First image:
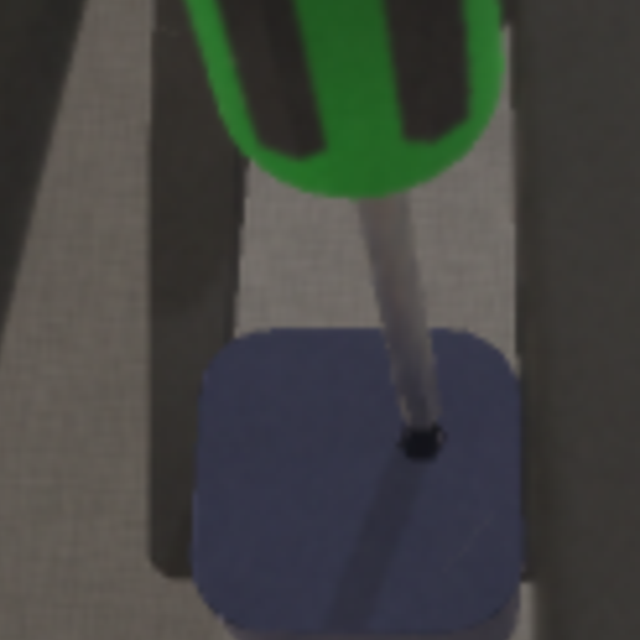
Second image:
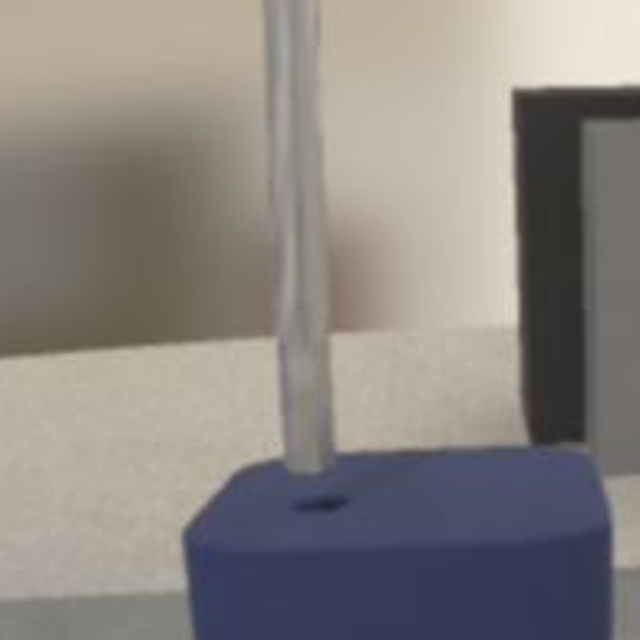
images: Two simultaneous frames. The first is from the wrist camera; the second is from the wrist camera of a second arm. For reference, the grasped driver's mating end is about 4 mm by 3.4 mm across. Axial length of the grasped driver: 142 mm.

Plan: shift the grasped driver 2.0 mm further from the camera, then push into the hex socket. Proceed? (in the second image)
No. Swing the grasped driver's back end 3.1 deg further from the camera, pivoting on its tip. Then make that move, and slide it straight in.
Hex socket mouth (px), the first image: (421, 440)
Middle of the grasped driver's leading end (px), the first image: (421, 412)
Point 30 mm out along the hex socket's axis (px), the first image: (408, 352)
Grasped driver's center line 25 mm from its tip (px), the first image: (404, 322)
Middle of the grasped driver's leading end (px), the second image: (310, 470)
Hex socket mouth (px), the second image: (319, 503)
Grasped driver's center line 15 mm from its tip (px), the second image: (300, 269)
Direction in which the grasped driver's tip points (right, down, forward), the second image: [0.02, 0.95, 0.32]
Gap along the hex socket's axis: 3.1 mm
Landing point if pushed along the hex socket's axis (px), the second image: (313, 510)
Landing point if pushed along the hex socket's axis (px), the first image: (422, 420)
